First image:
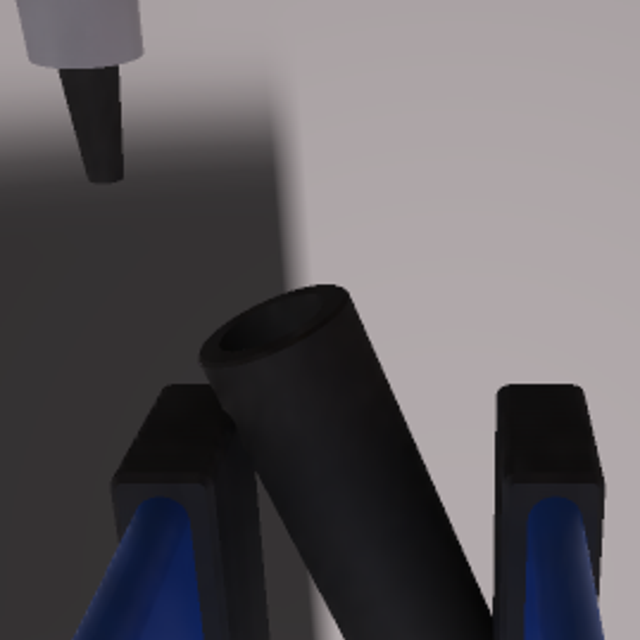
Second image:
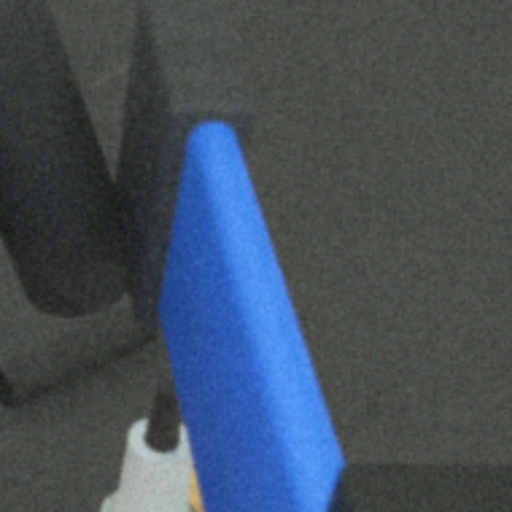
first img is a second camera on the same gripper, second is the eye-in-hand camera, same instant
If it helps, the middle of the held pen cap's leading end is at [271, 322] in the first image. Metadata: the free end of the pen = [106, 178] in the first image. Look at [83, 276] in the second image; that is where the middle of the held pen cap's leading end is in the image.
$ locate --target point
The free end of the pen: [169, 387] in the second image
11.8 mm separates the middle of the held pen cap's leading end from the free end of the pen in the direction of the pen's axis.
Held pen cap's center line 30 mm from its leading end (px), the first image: [422, 634]
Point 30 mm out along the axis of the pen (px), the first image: [165, 555]
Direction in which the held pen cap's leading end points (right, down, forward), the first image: [-0.35, -0.79, -0.51]
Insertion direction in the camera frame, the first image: [0.00, -0.82, -0.57]
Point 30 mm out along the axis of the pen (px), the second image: [206, 144]
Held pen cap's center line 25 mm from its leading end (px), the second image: [6, 81]
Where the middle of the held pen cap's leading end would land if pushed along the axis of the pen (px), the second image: [74, 363]
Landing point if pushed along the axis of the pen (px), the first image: [257, 161]
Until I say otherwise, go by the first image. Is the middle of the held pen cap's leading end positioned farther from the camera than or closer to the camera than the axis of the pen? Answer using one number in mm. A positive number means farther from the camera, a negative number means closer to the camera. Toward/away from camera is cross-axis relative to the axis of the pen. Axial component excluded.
+2
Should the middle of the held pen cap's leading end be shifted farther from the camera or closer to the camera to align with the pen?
Closer
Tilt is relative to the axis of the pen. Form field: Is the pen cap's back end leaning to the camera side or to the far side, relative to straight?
The back end leans 7° to the camera side.
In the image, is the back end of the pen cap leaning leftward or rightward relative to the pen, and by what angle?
Rightward, 20°
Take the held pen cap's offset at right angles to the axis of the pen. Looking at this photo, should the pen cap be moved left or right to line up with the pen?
It should be moved left.
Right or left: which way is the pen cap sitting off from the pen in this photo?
right
